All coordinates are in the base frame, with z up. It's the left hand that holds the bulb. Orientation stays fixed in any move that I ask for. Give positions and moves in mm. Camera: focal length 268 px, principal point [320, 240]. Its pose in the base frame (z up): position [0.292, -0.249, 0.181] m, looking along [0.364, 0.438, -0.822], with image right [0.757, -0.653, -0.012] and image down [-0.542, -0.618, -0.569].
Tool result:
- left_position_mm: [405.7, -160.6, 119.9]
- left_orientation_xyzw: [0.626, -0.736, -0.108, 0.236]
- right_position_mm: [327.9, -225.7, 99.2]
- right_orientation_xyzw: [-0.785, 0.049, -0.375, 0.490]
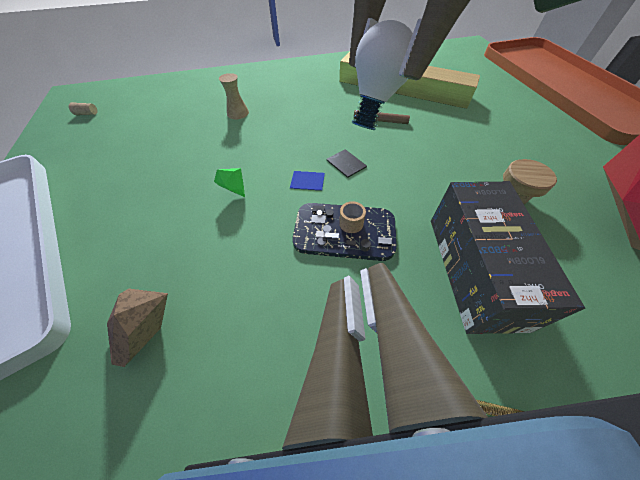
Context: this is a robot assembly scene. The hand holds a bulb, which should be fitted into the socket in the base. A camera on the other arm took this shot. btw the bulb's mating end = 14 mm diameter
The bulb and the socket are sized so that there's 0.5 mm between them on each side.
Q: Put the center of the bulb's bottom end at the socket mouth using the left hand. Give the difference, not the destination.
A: [-0.1, -0.8, -67.3]

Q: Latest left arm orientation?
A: [0.626, -0.736, -0.108, 0.236]
